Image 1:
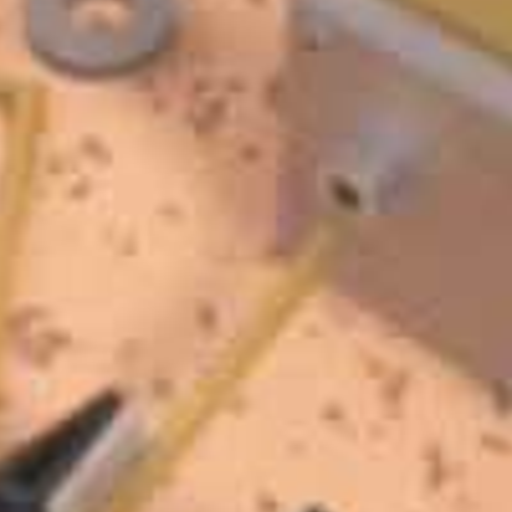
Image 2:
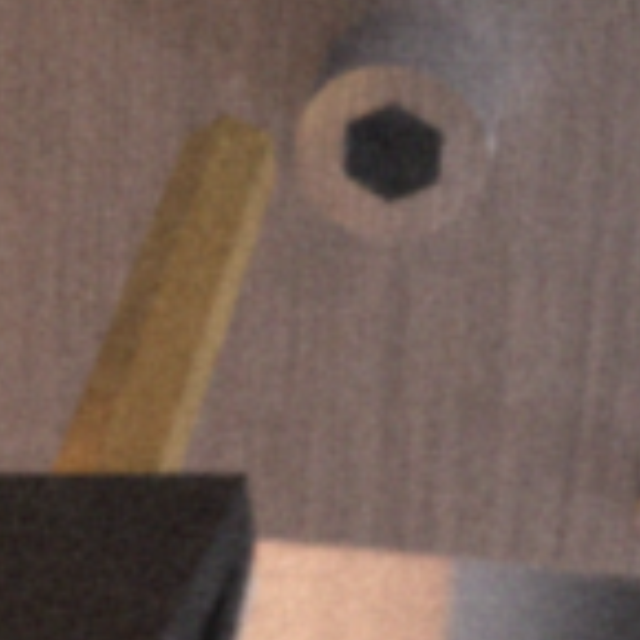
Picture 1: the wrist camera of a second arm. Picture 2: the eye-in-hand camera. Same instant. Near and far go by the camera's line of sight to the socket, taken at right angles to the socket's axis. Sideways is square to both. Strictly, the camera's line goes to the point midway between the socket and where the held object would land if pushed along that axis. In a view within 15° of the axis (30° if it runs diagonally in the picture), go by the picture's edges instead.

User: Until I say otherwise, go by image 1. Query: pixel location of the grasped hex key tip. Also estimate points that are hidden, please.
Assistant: (331, 238)

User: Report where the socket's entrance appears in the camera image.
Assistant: (345, 194)

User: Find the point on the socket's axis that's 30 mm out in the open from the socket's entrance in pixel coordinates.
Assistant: (193, 364)

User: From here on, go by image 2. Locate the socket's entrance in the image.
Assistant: (392, 153)

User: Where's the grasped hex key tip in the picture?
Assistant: (232, 153)

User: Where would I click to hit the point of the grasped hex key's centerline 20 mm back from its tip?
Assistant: (146, 388)

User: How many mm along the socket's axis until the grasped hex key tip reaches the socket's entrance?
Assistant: 2.0 mm

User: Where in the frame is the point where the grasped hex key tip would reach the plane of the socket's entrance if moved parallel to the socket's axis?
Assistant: (239, 135)

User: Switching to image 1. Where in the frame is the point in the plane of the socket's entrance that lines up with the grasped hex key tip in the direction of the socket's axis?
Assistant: (340, 227)

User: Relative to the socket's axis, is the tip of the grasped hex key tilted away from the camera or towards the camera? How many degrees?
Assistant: Away, 1°

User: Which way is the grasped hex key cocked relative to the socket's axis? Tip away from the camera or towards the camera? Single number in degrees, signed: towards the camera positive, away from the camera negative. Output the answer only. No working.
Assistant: -1

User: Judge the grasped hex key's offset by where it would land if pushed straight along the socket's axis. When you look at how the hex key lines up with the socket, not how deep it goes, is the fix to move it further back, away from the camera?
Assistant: No

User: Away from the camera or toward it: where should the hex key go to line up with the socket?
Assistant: Toward it

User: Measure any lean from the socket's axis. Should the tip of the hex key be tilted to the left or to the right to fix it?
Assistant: The tip should be tilted to the right.
